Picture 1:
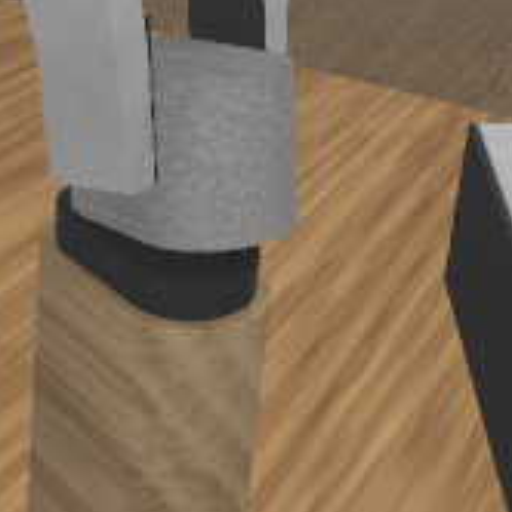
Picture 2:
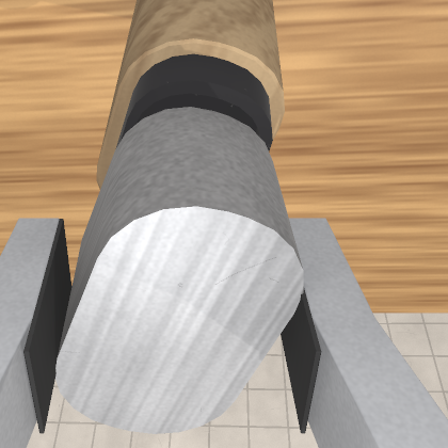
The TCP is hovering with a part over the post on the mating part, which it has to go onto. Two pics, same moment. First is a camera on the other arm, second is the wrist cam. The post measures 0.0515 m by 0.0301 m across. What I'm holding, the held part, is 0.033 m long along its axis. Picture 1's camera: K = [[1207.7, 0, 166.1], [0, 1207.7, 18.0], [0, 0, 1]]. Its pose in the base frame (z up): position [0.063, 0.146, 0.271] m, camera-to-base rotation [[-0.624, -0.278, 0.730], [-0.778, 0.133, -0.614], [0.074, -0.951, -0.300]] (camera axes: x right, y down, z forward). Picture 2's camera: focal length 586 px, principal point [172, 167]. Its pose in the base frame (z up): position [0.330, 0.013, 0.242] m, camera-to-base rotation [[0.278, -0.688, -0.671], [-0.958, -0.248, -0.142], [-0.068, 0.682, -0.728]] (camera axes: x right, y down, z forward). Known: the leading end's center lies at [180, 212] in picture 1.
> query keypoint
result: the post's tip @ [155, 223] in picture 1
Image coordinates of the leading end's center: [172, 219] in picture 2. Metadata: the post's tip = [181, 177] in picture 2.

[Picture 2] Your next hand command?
Tilt the part's back end 3 deg left and 11 deg away from the camera, pivoting on its leading end. Turn it 4 deg counterclockwise, as seen from its back end. Move the part 1.3 mm right and 7.3 mm towards the camera. Then guide it straight on.

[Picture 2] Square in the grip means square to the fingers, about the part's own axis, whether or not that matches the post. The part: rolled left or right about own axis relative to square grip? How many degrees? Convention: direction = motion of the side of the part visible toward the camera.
21 deg right
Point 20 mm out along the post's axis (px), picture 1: [162, 138]
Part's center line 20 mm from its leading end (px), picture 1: [176, 119]
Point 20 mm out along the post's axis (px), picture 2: [176, 249]
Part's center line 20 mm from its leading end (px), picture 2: [172, 282]
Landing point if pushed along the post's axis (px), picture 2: [174, 200]
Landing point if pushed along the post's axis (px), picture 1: [178, 236]

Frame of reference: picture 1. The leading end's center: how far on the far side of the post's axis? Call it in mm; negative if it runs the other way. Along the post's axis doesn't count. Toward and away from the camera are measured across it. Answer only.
-5.4

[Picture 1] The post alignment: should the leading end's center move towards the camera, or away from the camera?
Away
